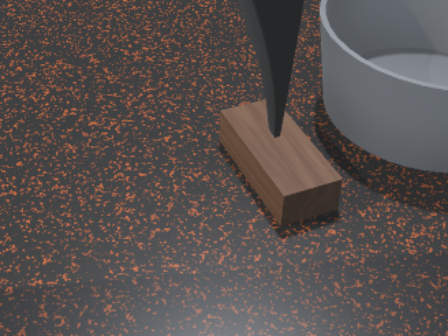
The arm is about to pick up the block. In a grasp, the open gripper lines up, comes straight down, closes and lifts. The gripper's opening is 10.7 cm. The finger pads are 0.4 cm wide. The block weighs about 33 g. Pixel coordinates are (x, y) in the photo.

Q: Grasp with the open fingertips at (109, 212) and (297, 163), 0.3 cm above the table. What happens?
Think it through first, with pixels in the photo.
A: Way in: a finger hits the block at (301, 141).
Answer: A finger hits the block on the way in.
